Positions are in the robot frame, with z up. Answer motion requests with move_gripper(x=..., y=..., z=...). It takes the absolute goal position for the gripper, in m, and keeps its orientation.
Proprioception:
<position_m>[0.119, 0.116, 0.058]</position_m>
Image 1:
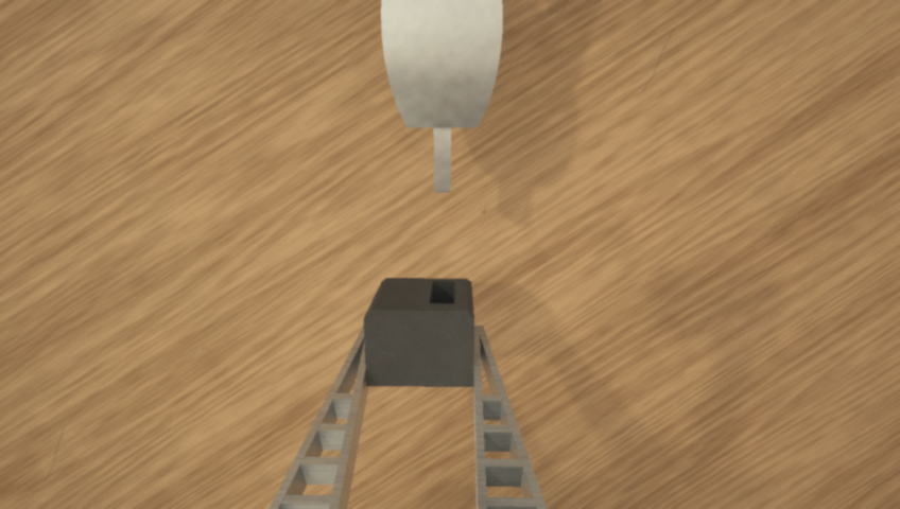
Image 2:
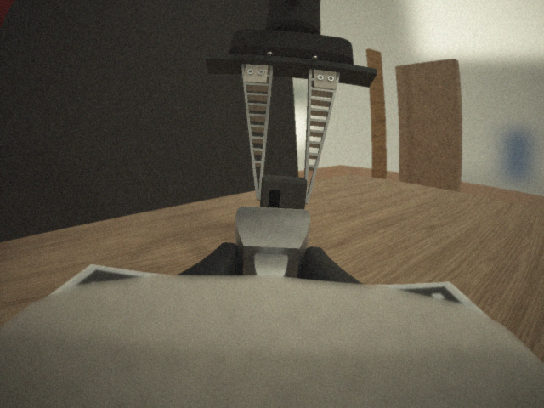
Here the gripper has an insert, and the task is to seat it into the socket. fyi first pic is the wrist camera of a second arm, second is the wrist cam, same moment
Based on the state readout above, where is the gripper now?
[0.119, 0.116, 0.058]
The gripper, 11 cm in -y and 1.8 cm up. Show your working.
Now at [0.119, 0.116, 0.058]
Move by [0.000, -0.110, 0.018]
x: 0.119 + 0.000 = 0.119
y: 0.116 - 0.110 = 0.006
z: 0.058 + 0.018 = 0.076
Answer: move_gripper(x=0.119, y=0.006, z=0.076)
